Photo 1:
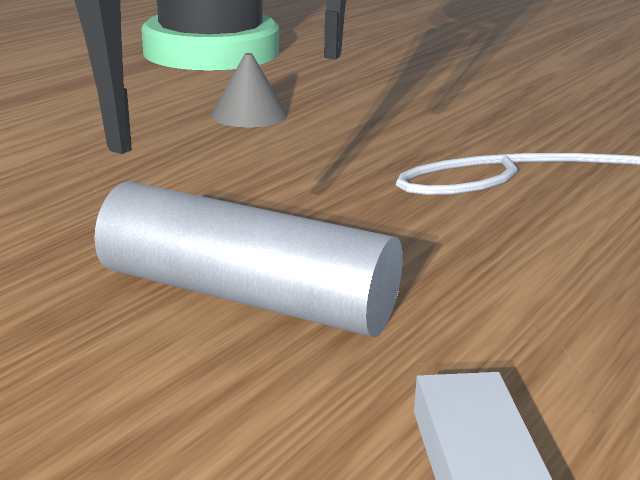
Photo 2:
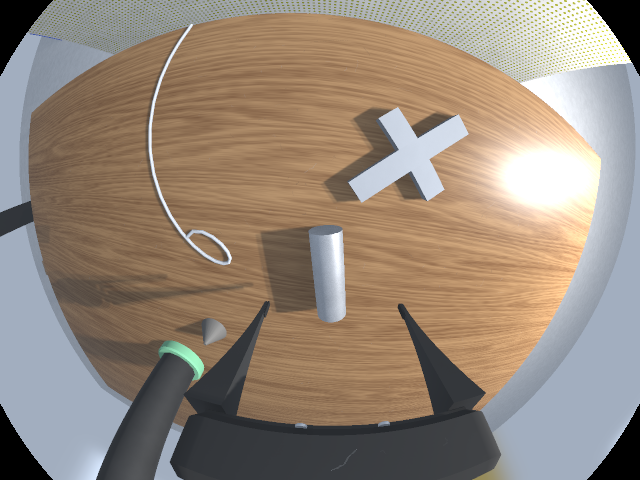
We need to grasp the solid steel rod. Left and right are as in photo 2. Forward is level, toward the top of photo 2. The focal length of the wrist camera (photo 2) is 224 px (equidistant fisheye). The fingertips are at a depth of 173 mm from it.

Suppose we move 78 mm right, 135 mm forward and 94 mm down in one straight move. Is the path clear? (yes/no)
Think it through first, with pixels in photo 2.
Path of the gripper's tip: [334, 306] to [405, 141]
Height above the table: 72 mm to -23 mm
After 115 mm, a finger hits the cross-shaped block at [437, 191].
Answer: no
